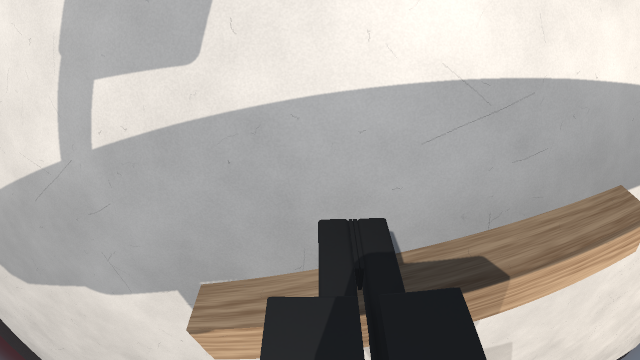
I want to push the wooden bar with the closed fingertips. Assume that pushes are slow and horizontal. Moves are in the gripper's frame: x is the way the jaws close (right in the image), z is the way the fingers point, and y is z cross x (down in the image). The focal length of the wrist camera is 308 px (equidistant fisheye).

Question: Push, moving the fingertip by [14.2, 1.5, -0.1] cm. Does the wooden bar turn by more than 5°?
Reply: Yes.

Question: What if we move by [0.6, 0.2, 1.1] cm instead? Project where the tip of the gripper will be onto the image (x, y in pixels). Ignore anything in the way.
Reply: [366, 213]
